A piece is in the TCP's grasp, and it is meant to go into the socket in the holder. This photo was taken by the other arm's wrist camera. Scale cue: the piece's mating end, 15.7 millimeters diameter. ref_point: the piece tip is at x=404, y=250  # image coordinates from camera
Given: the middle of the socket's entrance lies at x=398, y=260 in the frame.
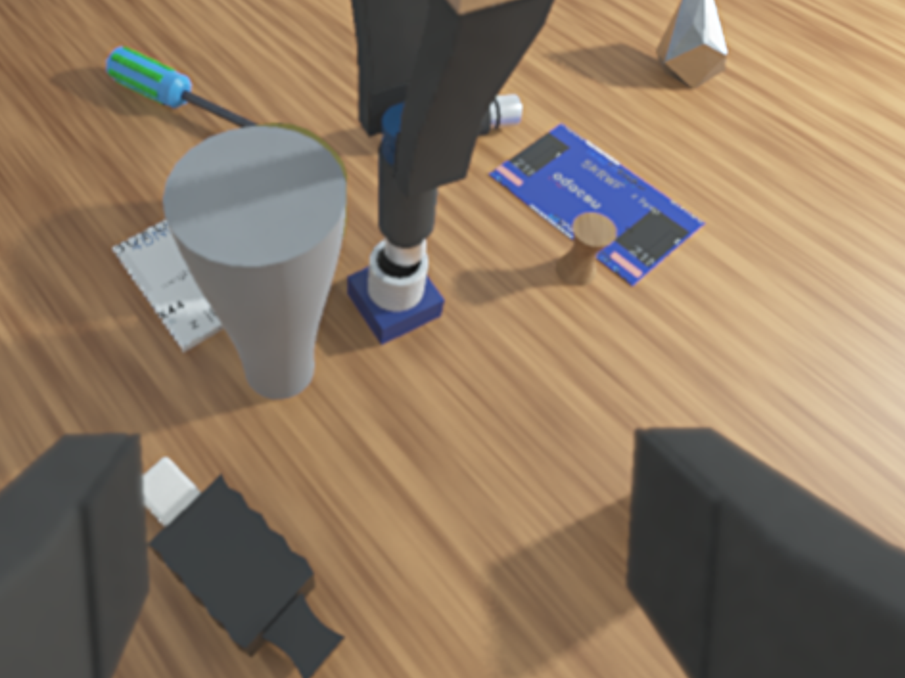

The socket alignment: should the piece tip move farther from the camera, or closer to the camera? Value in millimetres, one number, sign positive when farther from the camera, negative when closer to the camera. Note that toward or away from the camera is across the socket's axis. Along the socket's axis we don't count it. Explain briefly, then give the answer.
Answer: Leading end at x=404, y=250, socket at x=398, y=260
Gap along the axis ≈ 6.0 mm
Pushed straight in, it lands at x=403, y=258
Its miss has a component of 2.1 px farther from the camera
Scale that way ≈ 2.05 px/mm
Offset = 2.1 / 2.05 = 1.0 mm
Answer: -1.0
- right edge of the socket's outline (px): x=421, y=263
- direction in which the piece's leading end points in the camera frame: [0.05, 0.60, 0.80]
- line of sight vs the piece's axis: 38 degrees
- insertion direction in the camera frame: [0.01, 0.57, 0.82]
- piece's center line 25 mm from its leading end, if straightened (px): x=410, y=209
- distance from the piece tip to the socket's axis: 2.1 mm
